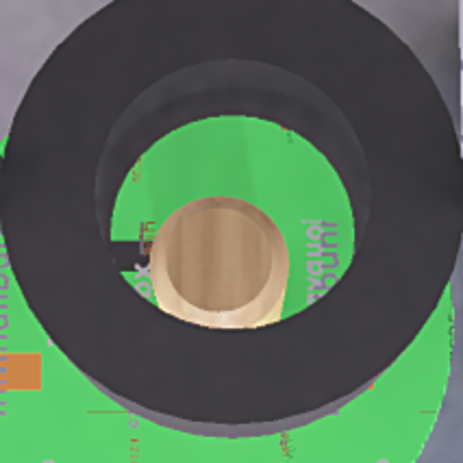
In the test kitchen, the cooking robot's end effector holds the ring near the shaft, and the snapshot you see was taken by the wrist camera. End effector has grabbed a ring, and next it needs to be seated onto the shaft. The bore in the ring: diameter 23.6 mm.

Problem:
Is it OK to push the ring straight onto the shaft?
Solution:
Yes. It's lined up and straight, so slide it straight on.
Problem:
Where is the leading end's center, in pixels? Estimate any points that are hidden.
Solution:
(232, 233)
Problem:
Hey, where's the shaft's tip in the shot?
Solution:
(218, 260)
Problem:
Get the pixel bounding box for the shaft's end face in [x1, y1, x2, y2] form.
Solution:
[166, 208, 271, 311]
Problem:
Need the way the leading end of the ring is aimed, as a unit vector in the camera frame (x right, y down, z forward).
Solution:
[0.00, 0.10, 1.00]
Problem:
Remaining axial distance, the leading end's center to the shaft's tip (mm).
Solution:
Hard to tell when looking along the axis: probably 12 to 27 mm. A look from the side would help.
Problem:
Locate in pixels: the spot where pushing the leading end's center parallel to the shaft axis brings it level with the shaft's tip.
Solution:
(233, 279)
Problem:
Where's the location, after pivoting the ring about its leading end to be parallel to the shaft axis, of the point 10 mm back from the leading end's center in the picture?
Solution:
(232, 205)
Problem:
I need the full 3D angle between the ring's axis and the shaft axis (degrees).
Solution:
0°
